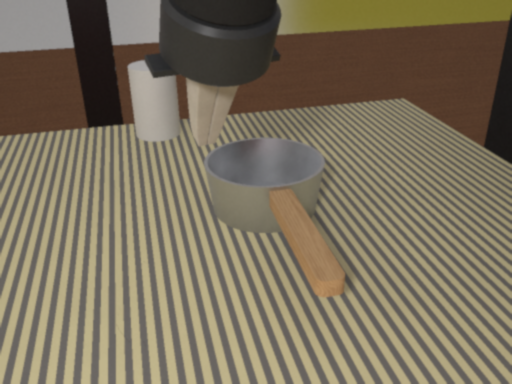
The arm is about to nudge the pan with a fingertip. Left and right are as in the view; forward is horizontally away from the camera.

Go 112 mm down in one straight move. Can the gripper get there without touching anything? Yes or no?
No
